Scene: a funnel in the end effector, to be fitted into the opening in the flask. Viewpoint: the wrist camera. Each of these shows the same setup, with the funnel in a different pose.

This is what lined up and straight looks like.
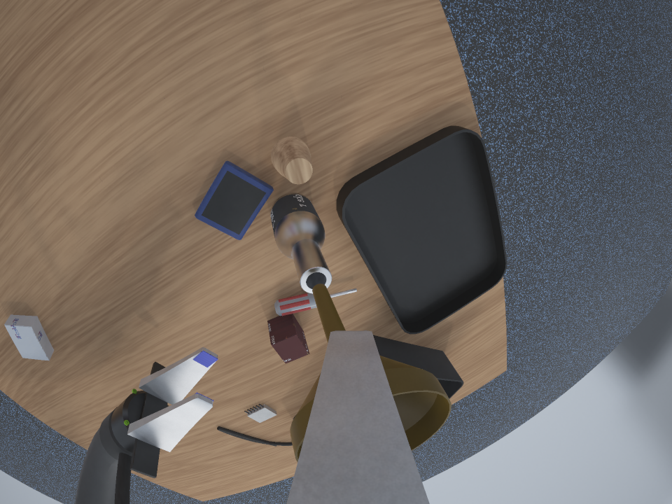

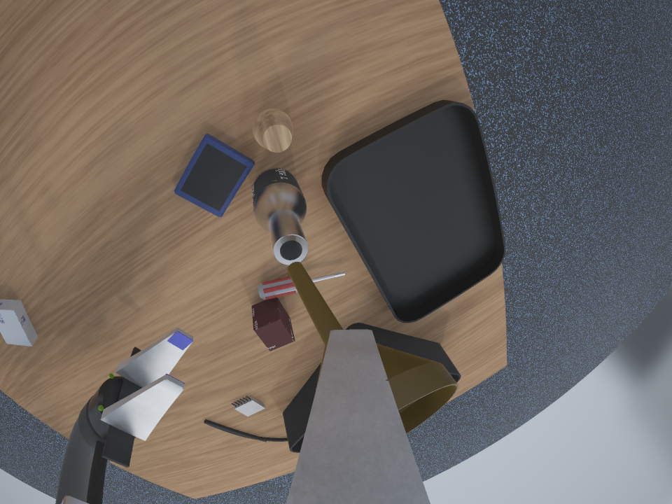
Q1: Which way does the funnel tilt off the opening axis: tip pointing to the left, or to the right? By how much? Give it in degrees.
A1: 10° left
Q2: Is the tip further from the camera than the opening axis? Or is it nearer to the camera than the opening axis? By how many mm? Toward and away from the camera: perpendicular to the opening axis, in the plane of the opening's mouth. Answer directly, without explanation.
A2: 5 mm further
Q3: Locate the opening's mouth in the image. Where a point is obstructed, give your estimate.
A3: [291, 250]
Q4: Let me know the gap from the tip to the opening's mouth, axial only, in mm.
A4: 10

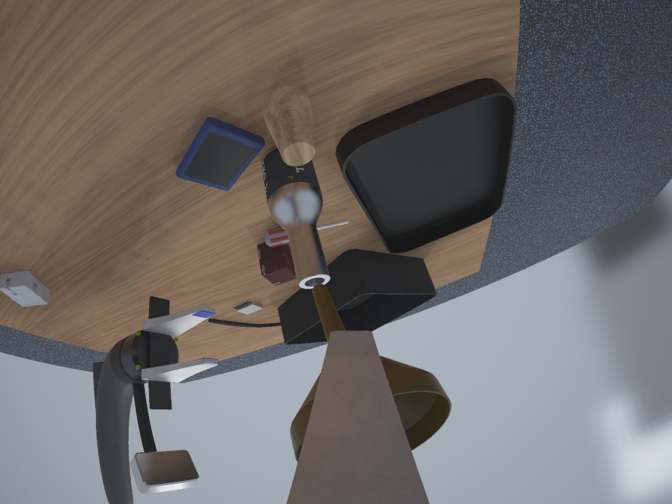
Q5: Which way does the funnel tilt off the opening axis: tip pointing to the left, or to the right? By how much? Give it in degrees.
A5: 3° left
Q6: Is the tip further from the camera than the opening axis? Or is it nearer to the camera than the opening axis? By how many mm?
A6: 5 mm nearer
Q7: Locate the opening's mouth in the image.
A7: [314, 282]
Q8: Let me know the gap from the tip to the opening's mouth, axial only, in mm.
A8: 7

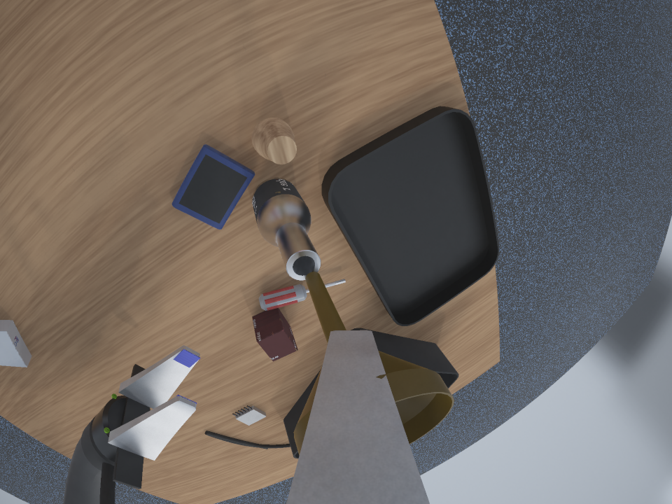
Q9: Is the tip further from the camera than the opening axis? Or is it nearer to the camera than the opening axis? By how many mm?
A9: 9 mm further
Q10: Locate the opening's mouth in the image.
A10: [303, 265]
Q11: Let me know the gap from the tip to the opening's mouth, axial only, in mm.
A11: 1

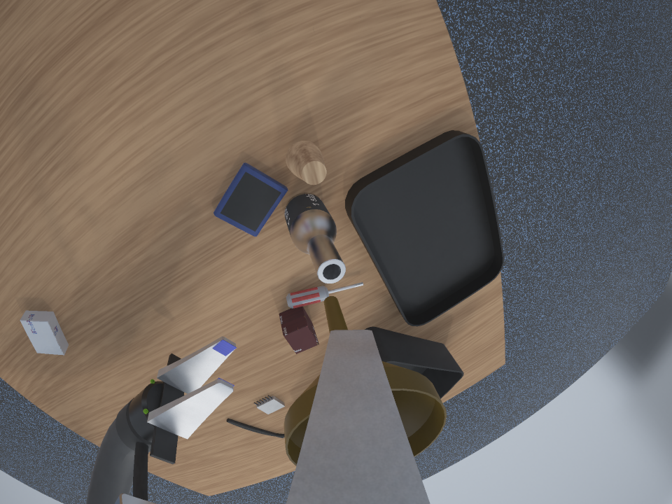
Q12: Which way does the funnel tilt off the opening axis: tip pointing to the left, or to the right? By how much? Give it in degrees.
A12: 4° right
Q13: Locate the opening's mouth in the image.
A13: [331, 272]
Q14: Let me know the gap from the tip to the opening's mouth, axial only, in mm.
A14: 27

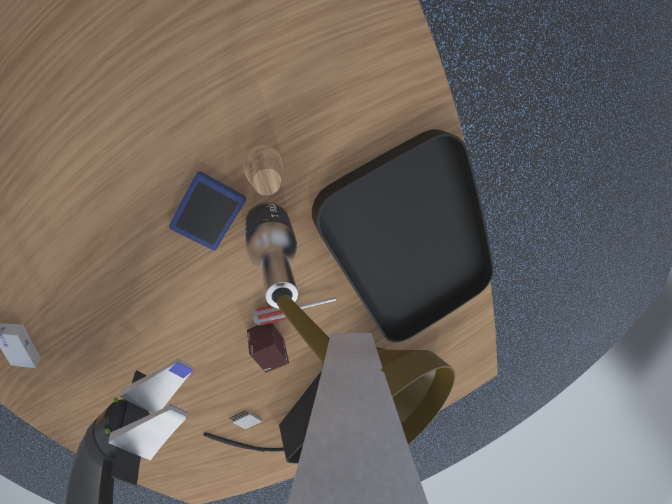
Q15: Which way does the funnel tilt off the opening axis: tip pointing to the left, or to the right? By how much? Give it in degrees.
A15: 18° left
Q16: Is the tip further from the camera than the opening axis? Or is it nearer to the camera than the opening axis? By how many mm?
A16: 2 mm nearer
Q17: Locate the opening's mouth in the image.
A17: [282, 296]
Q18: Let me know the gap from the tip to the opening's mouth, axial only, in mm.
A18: 8

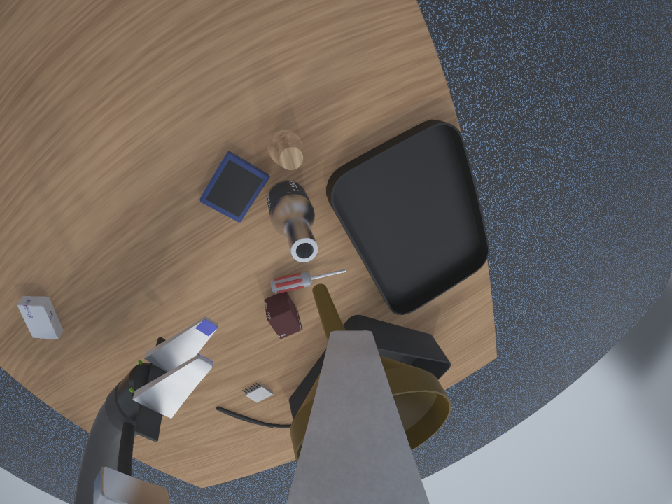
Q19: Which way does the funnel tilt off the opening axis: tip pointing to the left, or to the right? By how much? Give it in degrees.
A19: 0°
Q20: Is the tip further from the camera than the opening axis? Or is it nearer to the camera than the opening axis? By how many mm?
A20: 0 mm
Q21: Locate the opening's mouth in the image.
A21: [304, 250]
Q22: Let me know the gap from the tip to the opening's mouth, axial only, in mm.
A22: 45

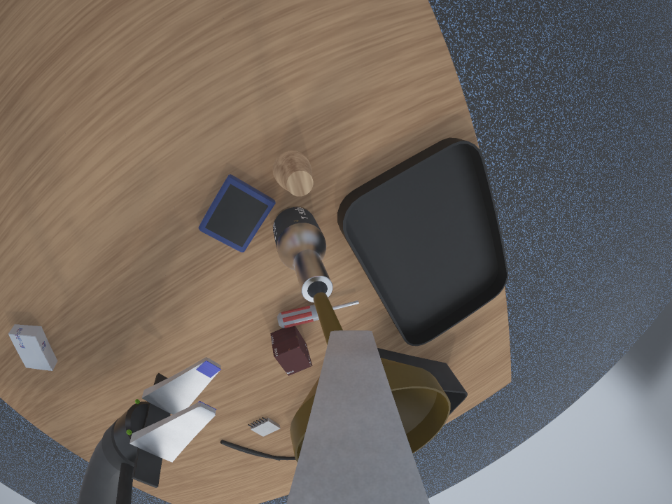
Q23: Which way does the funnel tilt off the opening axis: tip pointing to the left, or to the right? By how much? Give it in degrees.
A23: 0°
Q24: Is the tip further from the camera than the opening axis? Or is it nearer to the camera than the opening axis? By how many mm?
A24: 0 mm
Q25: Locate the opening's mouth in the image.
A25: [317, 289]
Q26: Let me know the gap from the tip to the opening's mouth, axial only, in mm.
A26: 9
